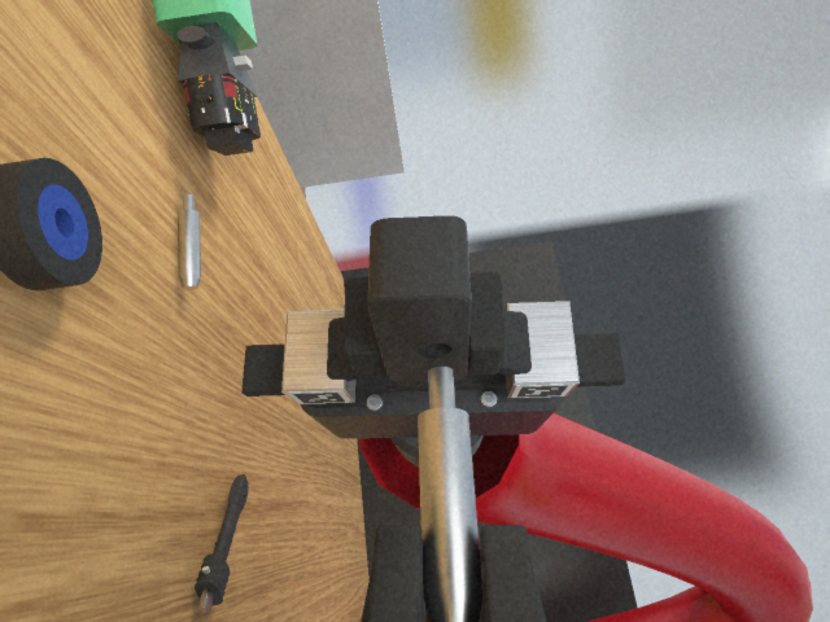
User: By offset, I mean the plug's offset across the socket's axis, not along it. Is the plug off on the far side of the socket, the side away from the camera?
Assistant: Yes
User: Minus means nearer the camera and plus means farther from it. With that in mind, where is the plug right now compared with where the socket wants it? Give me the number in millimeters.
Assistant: +4 mm
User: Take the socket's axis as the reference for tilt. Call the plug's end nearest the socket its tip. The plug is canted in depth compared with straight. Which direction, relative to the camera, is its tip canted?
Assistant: Away from the camera
